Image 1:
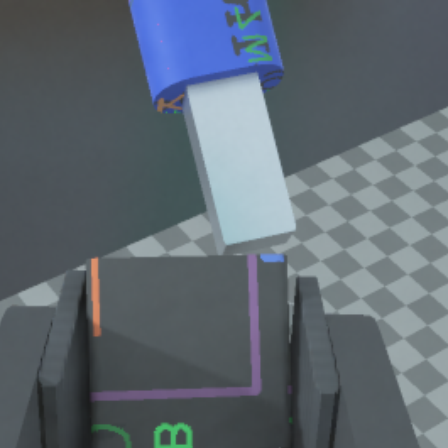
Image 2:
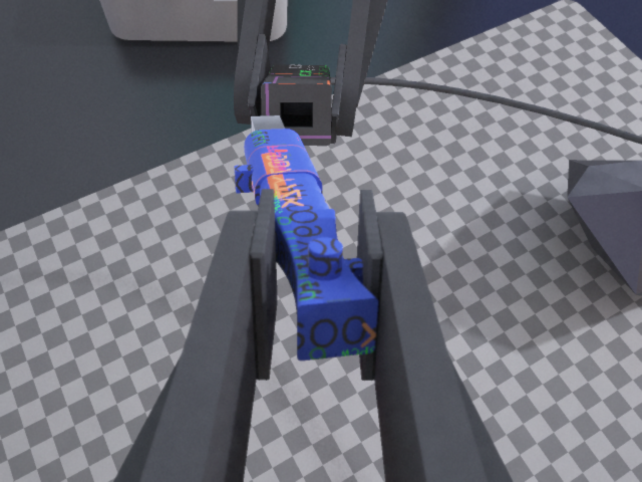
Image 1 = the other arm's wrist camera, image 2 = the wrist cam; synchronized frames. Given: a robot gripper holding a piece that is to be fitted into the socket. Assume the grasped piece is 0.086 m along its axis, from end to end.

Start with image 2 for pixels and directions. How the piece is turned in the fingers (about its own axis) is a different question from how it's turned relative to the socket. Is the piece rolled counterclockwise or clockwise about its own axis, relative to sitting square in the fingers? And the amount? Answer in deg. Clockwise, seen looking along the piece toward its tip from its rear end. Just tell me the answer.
0.6° clockwise

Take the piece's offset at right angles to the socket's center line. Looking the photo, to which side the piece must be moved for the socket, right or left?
Right

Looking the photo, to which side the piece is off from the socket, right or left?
Left

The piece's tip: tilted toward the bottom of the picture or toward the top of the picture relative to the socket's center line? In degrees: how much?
6.0° up

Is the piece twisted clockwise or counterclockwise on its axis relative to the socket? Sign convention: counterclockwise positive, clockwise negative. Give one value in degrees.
0.0

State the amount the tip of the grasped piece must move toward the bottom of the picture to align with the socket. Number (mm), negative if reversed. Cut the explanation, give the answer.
-2.1

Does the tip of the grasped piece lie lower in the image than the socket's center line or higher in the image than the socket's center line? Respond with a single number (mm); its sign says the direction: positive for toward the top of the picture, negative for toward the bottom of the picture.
-2.1
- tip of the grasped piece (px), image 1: (257, 244)
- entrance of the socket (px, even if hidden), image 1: (180, 267)
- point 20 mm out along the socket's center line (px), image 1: (173, 59)
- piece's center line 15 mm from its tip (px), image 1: (221, 100)
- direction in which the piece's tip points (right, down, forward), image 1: [0.23, 0.97, -0.09]
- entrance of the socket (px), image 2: (296, 115)
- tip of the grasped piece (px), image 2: (265, 125)
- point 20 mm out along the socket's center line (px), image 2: (293, 132)
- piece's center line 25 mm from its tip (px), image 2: (277, 161)
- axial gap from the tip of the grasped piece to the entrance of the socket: 2.4 mm
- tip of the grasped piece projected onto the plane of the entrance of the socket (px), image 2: (266, 123)
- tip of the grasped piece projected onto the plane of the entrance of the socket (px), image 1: (257, 269)

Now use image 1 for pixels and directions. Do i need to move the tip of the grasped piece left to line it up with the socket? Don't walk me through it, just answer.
yes
